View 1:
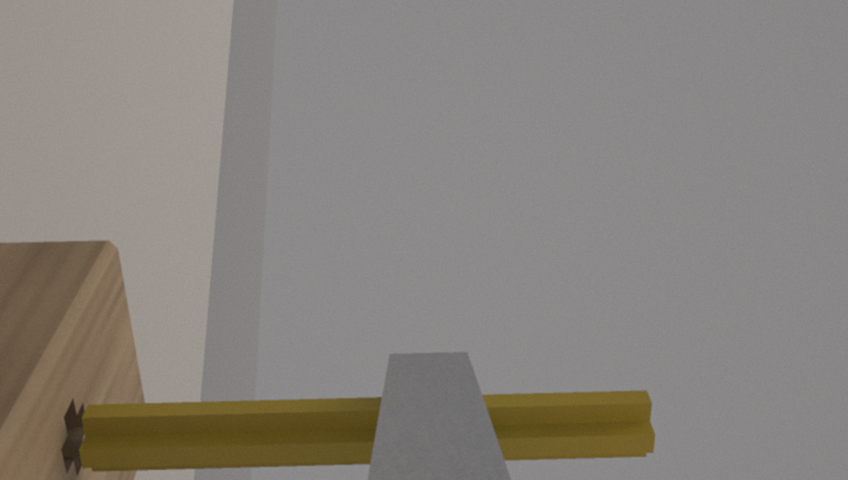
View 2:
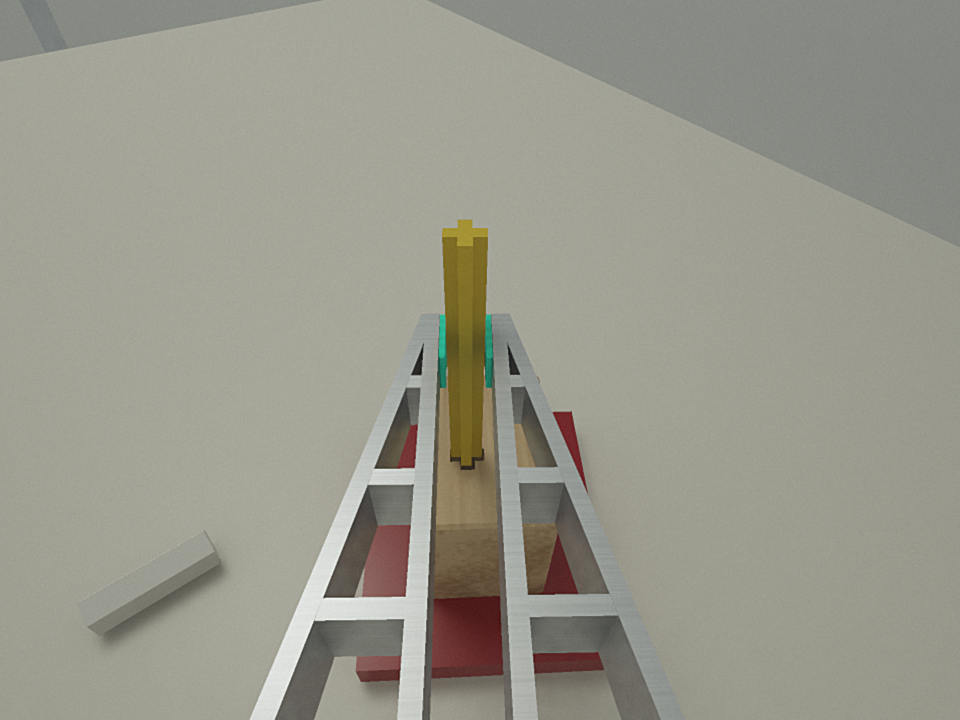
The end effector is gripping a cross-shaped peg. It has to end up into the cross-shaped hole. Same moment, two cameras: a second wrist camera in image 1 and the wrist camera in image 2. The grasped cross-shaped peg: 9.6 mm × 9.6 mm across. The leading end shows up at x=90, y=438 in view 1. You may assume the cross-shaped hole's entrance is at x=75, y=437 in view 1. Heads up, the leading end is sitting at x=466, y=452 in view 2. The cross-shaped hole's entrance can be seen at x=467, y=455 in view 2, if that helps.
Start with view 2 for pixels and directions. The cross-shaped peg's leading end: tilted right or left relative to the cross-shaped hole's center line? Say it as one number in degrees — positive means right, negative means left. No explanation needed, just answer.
0
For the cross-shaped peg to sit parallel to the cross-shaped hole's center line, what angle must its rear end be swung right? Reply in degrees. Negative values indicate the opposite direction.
0
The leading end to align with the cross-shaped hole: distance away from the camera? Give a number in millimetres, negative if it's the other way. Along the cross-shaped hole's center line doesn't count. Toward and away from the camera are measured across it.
1
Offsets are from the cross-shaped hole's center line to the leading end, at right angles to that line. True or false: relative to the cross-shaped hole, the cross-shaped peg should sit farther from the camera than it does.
True
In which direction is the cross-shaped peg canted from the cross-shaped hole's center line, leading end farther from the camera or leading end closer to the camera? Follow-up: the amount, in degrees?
0°
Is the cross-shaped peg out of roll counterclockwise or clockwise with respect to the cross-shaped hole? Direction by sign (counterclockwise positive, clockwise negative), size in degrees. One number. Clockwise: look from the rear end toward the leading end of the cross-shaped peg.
-2
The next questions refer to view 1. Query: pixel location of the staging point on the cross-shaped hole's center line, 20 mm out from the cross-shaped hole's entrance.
x=211, y=433
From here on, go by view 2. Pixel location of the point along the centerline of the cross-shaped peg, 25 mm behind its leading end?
x=465, y=402
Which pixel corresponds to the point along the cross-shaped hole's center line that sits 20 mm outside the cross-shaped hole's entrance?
x=467, y=416
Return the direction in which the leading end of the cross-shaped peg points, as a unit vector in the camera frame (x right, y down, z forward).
[-0.01, 0.68, 0.74]
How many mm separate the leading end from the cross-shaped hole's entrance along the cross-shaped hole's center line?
2 mm
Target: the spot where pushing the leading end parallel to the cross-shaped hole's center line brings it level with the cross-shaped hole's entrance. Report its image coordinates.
x=466, y=456
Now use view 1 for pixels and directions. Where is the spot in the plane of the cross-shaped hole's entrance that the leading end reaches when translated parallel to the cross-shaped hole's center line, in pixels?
x=73, y=438
